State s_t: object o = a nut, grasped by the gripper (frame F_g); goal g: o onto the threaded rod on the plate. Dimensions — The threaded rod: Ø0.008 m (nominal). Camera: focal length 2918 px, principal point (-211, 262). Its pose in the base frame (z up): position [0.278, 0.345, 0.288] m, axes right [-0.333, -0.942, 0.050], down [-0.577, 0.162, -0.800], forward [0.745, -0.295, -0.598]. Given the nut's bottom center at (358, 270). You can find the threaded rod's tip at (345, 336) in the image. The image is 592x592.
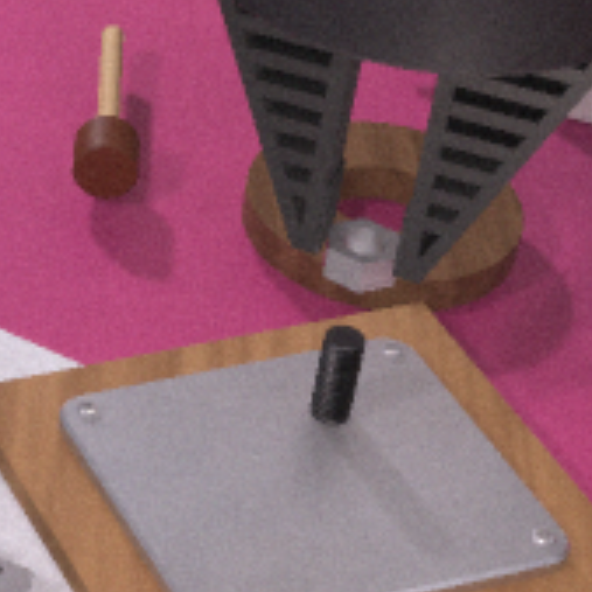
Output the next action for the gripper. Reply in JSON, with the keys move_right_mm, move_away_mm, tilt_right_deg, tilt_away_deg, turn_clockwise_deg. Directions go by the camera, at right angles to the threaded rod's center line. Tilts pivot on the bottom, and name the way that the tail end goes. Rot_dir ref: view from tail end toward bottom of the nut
{"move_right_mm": 0.1, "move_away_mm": 0.2, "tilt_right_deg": 0, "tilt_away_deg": 0, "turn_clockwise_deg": 0}
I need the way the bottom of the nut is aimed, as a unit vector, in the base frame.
[-0.01, 0.00, -1.00]
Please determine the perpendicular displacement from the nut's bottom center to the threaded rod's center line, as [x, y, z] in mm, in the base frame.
[0.1, -0.2, 0.0]
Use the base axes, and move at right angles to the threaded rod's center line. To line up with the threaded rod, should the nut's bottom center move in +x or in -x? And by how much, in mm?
0.1 mm +x
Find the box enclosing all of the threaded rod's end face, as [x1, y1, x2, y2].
[325, 324, 365, 349]
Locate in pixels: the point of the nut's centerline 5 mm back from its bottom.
(362, 248)
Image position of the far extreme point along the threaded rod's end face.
(347, 325)
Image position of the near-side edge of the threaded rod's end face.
(342, 348)
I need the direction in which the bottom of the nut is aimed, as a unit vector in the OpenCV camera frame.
[-0.05, 0.80, 0.59]
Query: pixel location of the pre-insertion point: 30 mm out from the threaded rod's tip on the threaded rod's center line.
(372, 207)
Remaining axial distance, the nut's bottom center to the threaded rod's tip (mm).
15.7 mm
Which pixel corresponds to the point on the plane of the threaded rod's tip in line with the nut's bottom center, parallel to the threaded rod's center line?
(344, 337)
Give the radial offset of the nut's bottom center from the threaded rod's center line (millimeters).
0.2
